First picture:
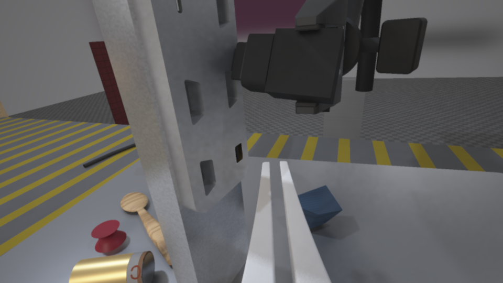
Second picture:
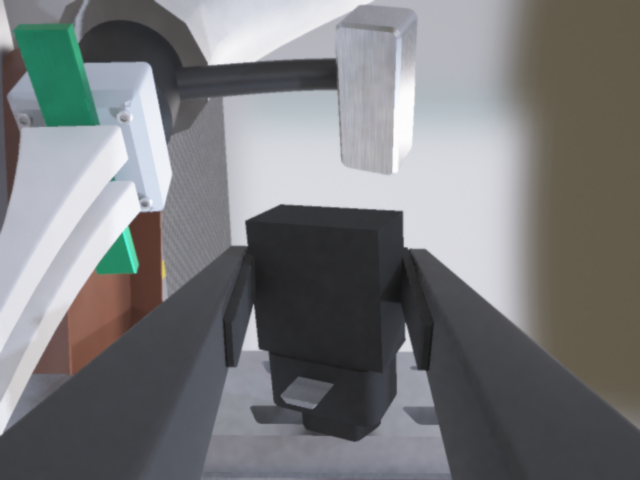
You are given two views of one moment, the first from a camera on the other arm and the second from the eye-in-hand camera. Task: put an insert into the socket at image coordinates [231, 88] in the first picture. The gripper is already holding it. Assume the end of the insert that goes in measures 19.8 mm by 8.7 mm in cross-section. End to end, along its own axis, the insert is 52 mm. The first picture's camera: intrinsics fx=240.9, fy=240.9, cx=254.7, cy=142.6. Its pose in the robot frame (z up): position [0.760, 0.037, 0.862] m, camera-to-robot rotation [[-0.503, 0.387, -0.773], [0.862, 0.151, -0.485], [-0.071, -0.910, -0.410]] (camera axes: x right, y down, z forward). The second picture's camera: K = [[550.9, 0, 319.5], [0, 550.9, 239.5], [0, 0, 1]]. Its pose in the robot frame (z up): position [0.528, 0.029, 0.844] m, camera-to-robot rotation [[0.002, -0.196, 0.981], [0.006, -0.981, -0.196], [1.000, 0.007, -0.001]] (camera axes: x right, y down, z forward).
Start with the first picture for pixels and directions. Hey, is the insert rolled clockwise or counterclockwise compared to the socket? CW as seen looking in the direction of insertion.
clockwise

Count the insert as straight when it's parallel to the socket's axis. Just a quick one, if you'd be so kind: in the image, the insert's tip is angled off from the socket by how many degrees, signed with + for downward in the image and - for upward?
-3°

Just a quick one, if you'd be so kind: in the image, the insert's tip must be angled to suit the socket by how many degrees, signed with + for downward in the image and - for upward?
+3°

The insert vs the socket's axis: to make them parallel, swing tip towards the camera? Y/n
no

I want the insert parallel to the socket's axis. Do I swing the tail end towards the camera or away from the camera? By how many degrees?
6 deg towards

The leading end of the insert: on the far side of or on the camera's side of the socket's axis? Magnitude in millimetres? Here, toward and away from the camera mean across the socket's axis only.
4.2 mm to the far side

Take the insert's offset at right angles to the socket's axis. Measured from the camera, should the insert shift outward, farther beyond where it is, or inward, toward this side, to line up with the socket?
Inward
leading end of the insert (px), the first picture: [237, 63]
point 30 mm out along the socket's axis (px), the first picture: [282, 90]
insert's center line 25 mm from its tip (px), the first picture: [281, 65]
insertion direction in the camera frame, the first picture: [-0.86, -0.15, 0.48]
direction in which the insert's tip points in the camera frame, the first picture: [-0.91, -0.17, 0.38]
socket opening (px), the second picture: [288, 414]
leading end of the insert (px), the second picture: [337, 425]
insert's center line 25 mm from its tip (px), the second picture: [331, 331]
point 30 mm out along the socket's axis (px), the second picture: [287, 300]
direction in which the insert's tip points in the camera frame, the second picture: [0.06, 0.95, 0.29]
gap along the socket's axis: 0.7 mm
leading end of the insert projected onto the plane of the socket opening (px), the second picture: [337, 428]
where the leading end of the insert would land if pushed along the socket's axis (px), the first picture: [236, 63]
